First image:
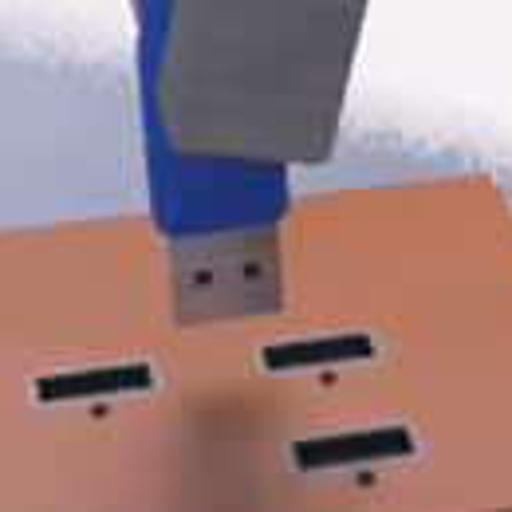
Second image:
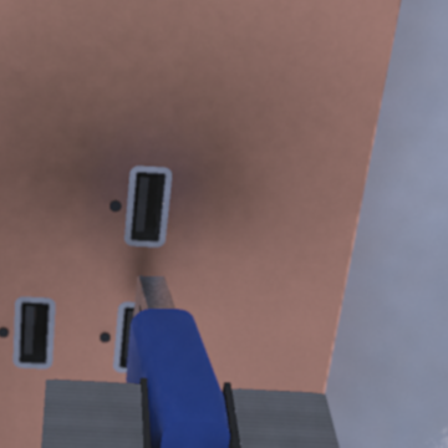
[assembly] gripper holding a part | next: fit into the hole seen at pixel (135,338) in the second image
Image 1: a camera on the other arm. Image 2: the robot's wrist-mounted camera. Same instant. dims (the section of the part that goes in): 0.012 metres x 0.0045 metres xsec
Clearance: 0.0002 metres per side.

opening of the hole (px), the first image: [318, 352]
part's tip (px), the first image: [227, 310]
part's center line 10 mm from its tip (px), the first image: [221, 229]
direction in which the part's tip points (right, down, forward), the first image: [0.04, 0.95, 0.32]
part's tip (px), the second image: [147, 308]
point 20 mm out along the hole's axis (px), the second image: [142, 415]
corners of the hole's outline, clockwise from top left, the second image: [124, 306], [152, 308], [146, 369], [118, 367]
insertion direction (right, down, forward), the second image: [-0.01, -0.37, 0.93]
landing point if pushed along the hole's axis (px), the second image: [145, 287]
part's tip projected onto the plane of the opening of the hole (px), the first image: [228, 359]
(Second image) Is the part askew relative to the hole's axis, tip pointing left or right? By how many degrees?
5° left
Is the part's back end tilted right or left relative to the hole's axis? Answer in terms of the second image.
right
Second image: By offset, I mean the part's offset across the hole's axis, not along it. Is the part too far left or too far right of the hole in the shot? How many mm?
Right, 2.5 mm
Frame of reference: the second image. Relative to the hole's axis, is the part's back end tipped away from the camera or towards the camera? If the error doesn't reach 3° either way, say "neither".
neither
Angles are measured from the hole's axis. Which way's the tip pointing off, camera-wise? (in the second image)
Away from the camera.
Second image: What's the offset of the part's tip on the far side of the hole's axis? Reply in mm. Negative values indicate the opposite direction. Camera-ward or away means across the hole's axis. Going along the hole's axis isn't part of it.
-9.7
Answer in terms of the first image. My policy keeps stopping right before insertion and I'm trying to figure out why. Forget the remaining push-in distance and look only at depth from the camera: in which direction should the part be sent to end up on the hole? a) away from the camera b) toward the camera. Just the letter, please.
a
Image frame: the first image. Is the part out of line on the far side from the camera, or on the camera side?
On the camera side, 1.0 mm.
